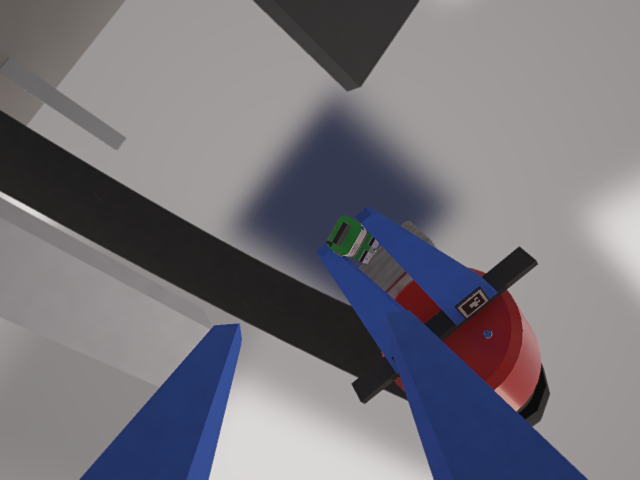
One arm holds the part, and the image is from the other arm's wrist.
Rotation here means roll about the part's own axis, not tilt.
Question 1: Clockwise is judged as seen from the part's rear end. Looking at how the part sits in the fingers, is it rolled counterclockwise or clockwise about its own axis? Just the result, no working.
Clockwise
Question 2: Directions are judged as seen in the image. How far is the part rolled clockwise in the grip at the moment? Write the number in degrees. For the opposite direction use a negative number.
-20
